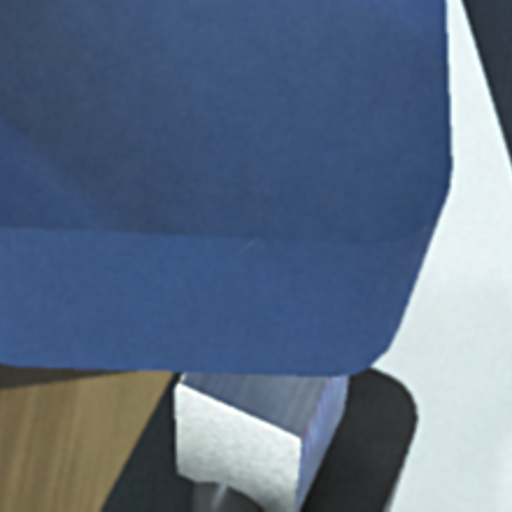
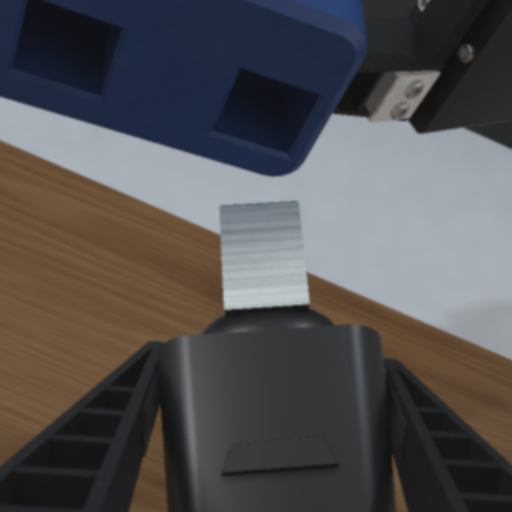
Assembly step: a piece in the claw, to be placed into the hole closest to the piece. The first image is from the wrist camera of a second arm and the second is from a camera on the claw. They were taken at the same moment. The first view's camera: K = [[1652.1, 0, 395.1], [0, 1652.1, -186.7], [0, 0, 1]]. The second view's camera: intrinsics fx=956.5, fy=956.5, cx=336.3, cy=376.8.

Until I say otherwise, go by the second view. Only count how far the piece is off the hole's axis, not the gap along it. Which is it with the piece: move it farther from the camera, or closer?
Move it closer to the camera, 6.0 mm.

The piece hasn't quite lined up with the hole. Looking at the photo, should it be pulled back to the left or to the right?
It should be pulled back to the right.

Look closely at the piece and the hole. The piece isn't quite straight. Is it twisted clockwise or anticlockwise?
anticlockwise

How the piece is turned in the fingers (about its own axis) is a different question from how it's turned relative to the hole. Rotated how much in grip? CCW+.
+5°

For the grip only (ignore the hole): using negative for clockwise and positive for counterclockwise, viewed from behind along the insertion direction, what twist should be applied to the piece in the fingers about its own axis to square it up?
-5°

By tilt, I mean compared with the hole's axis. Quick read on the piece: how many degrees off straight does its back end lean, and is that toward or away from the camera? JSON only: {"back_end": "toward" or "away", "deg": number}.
{"back_end": "away", "deg": 4}

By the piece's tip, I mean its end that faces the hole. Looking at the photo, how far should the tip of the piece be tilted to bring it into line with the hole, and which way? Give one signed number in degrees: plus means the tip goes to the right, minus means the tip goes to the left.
3°
